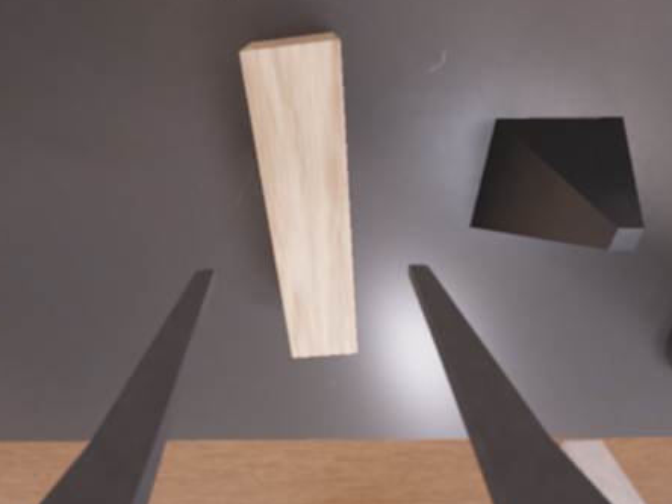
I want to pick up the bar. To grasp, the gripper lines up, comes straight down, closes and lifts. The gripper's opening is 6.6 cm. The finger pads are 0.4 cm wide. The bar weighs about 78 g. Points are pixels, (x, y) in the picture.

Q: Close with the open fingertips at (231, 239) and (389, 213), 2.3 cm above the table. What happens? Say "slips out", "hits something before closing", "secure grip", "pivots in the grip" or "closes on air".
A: secure grip
